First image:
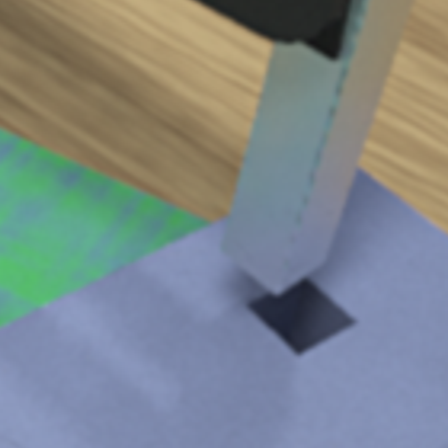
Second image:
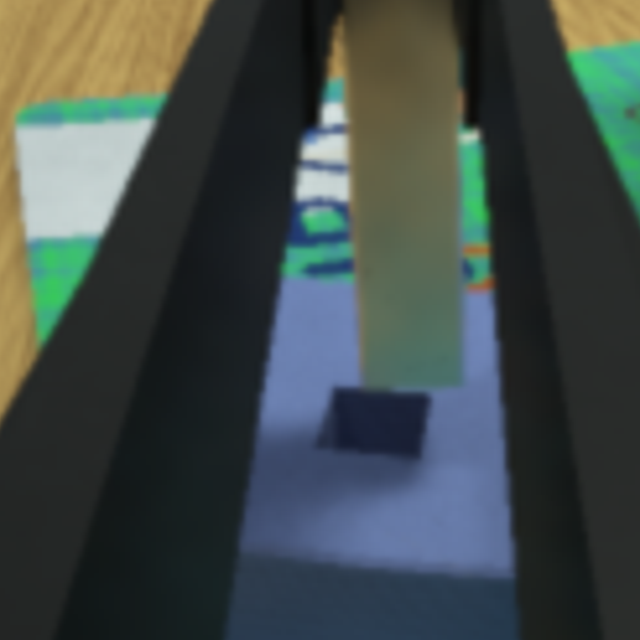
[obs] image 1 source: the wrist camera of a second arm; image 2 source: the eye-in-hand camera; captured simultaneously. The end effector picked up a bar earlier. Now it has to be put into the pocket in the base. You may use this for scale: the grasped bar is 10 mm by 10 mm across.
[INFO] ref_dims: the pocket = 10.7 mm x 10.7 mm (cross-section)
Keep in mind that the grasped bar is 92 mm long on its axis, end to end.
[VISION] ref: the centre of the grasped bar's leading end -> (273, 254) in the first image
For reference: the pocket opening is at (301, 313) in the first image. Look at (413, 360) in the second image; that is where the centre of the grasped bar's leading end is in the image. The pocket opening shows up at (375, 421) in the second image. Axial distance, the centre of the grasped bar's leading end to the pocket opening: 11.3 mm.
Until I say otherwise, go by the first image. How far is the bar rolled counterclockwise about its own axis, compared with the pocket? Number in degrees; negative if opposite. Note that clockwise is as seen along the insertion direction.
+7
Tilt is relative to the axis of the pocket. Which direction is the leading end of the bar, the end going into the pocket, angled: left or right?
left
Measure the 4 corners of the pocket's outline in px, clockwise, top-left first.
(244, 305), (303, 274), (358, 322), (298, 356)
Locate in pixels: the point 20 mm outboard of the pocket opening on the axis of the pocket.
(325, 205)
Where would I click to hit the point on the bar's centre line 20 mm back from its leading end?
(307, 138)
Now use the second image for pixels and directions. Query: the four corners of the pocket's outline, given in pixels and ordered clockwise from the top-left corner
(333, 385), (432, 394), (420, 458), (313, 448)
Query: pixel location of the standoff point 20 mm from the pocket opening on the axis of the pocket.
(371, 270)
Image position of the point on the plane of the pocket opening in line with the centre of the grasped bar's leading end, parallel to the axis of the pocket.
(414, 442)
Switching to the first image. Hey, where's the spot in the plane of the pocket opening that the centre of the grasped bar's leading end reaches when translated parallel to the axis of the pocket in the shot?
(261, 313)
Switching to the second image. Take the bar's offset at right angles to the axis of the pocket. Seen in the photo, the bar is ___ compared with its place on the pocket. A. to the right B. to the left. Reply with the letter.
A
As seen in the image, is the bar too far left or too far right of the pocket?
Too far right
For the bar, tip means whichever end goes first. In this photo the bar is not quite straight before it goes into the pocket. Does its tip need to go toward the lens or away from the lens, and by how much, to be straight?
Away from the lens, 4°
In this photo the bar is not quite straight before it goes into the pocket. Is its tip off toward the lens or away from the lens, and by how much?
Toward the lens, 4°
